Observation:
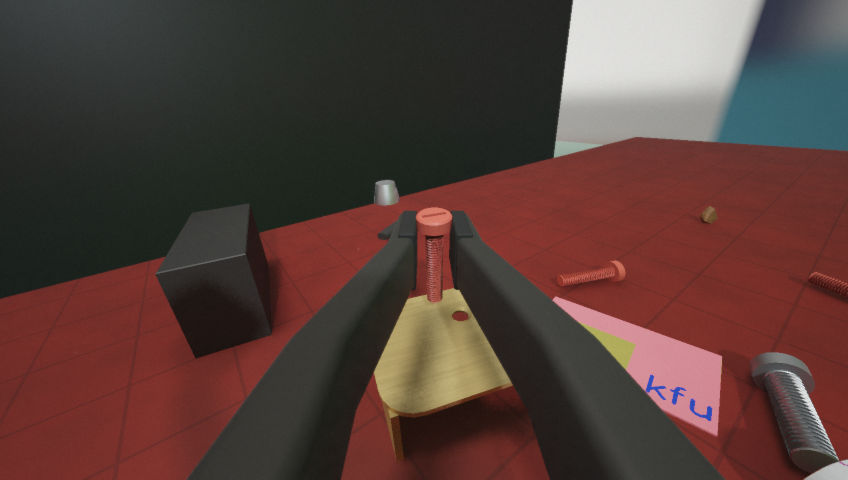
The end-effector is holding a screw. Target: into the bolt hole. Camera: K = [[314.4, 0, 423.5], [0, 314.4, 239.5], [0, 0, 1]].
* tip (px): (434,297)
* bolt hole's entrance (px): (460,313)
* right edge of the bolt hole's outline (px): (468,313)
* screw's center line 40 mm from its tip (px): (434,228)
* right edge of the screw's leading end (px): (442,297)
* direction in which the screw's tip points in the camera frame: [0.03, 0.84, 0.54]
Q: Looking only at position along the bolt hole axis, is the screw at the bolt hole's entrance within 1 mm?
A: no
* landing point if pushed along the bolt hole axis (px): (435,314)
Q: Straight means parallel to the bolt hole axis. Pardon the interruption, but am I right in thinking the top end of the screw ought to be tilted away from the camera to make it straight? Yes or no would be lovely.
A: Yes
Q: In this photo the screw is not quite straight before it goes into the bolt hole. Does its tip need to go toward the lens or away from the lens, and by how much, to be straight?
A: Toward the lens, 7°
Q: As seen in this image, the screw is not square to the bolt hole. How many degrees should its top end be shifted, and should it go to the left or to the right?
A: 2 degrees, to the left
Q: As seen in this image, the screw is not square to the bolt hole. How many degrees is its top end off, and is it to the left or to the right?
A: 2 degrees, to the right
